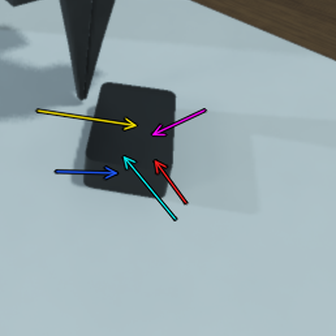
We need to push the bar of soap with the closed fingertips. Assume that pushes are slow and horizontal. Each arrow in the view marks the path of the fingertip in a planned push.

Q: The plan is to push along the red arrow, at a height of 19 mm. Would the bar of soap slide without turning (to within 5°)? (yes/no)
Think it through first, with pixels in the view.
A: The push goes from [185, 202] to [155, 161].
In the view, it goes mostly up.
The center of mass is at [131, 136]. Projected to the push's height, it's at [132, 128].
The push's line passes through the center of mass.
Pushing up, through the center of mass, slides it with almost no turn.
Answer: yes
